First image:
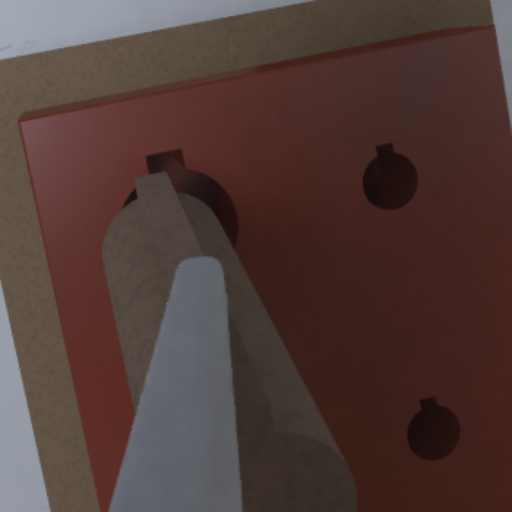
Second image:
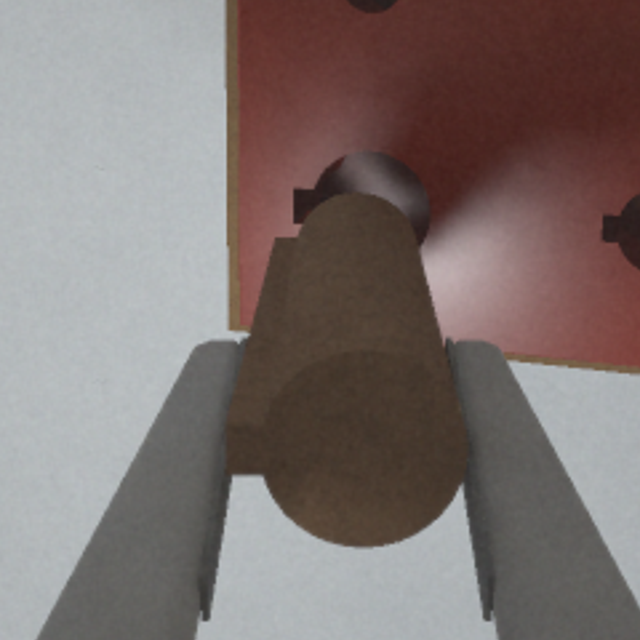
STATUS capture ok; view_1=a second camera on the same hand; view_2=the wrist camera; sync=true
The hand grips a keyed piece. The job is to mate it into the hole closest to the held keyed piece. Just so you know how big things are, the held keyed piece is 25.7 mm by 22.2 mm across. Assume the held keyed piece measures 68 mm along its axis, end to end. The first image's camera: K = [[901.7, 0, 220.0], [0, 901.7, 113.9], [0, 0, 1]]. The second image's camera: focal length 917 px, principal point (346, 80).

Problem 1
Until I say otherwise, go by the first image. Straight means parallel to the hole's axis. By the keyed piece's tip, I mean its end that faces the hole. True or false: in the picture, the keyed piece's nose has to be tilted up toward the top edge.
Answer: False
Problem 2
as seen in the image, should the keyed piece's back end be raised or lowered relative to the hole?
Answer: it should be raised.
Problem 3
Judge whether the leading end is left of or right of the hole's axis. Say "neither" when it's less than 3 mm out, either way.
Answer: left
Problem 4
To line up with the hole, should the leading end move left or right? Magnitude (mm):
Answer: 4.3 mm right
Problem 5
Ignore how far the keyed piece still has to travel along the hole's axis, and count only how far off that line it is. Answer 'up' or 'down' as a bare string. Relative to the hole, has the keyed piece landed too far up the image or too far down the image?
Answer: down
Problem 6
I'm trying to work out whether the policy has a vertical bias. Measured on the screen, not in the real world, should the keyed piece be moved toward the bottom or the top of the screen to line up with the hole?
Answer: Top
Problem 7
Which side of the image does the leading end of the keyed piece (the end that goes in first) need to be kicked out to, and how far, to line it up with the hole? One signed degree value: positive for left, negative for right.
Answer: -3°
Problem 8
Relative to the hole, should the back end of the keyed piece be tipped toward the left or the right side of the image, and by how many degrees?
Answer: Toward the left side, 3 degrees
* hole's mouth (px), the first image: (178, 229)
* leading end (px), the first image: (163, 248)
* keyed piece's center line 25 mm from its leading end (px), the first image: (189, 318)
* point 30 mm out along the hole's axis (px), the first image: (202, 263)
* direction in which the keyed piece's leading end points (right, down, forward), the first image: [-0.22, -0.30, 0.93]
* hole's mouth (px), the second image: (369, 211)
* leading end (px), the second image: (356, 252)
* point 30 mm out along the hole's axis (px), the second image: (329, 258)
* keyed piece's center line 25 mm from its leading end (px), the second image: (358, 302)
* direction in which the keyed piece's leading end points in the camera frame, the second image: [0.00, -0.12, 0.99]
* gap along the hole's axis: 12.1 mm
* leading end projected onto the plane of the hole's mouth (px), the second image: (371, 233)
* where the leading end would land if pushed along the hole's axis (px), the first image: (156, 235)
